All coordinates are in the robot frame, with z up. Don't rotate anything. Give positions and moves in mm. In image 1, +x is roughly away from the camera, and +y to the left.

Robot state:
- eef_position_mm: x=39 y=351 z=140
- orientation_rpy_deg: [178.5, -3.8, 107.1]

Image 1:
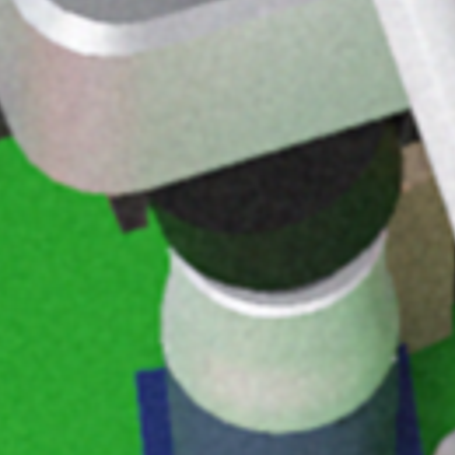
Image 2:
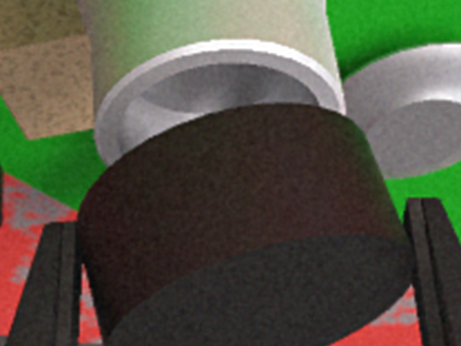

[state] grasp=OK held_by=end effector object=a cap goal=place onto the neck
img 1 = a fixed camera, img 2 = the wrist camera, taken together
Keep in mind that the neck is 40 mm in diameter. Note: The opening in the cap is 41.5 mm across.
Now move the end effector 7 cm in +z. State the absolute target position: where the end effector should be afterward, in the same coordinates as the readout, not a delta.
x=39 y=351 z=210
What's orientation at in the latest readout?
[178.5, -3.8, 107.1]
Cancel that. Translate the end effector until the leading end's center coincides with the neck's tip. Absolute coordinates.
x=39 y=351 z=128
